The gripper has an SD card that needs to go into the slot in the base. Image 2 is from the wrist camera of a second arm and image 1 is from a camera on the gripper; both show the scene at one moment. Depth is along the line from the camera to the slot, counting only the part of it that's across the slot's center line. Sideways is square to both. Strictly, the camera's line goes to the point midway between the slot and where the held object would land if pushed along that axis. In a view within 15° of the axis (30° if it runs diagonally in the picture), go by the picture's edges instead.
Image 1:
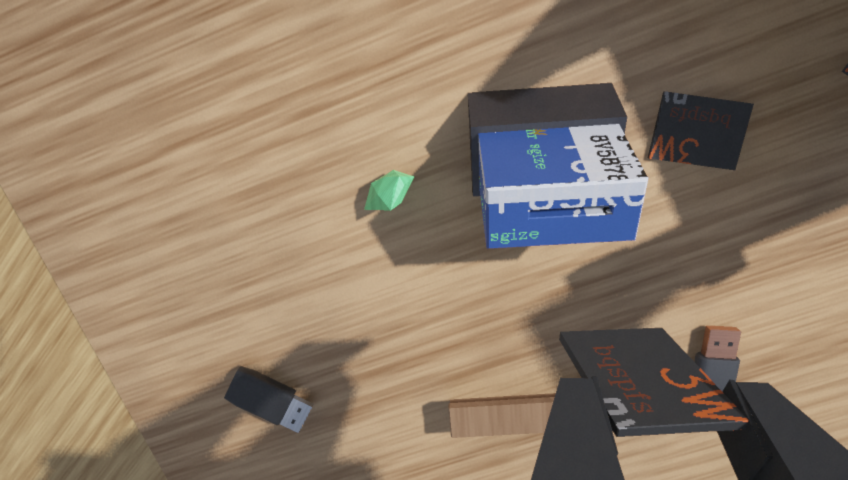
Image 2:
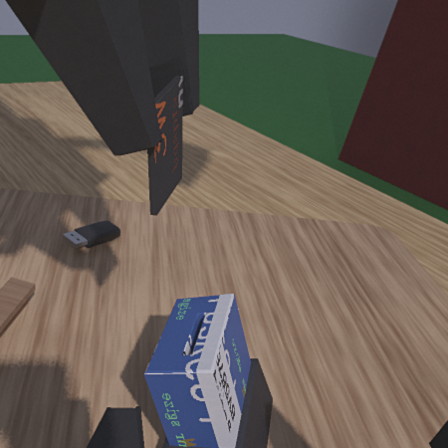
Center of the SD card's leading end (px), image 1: [610, 333]
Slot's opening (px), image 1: [570, 212]
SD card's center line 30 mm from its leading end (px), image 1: [677, 421]
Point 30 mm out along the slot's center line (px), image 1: [592, 280]
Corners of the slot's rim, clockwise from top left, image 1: [529, 210], [613, 205], [611, 213], [529, 218]
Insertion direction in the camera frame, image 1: [0.01, -0.64, 0.77]
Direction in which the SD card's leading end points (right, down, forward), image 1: [-0.10, -0.39, 0.92]
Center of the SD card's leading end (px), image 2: [167, 195]
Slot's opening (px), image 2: [194, 332]
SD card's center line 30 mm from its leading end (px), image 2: [165, 97]
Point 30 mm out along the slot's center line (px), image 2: [173, 258]
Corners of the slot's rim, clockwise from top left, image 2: [197, 313], [205, 313], [191, 354], [183, 354]
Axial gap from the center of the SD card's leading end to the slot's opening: 5.12 cm
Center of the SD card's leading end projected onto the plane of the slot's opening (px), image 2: [204, 330]
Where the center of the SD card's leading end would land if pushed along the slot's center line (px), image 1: [568, 203]
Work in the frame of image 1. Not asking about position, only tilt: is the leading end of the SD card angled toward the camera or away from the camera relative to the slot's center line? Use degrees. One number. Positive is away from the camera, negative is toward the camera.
+13.2
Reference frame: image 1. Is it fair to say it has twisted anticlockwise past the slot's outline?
No
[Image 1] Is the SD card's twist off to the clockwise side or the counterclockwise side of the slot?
clockwise
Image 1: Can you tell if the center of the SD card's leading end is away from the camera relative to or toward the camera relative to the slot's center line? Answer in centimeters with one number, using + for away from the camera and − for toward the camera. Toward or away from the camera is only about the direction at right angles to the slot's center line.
-0.35
